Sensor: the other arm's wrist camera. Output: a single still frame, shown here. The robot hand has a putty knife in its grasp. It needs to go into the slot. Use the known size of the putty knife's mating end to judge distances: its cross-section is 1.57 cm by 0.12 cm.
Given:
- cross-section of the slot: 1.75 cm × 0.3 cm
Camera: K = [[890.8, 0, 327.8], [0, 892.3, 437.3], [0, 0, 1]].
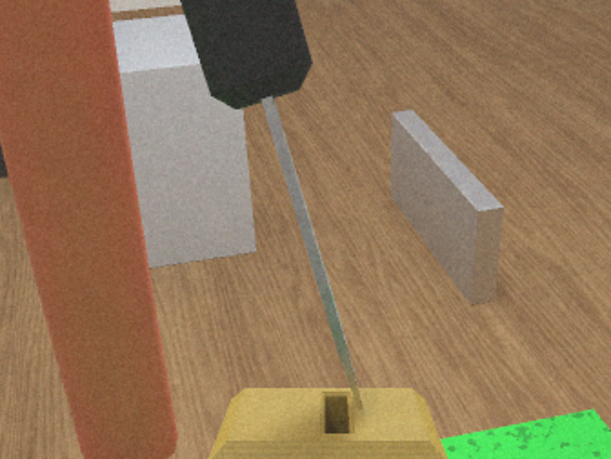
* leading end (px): [358, 398]
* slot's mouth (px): [336, 410]
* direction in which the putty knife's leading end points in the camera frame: [0.29, 0.90, 0.33]
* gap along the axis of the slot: 1.2 mm
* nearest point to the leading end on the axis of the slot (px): [336, 401]
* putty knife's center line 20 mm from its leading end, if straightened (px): [360, 235]
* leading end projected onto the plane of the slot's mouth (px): [358, 407]
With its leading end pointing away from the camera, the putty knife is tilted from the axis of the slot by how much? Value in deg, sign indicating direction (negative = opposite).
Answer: 3
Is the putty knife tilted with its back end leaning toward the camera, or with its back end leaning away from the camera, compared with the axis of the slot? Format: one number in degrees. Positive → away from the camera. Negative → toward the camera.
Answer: -3
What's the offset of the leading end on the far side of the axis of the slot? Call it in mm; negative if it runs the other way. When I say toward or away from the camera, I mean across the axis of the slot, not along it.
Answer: 1.6
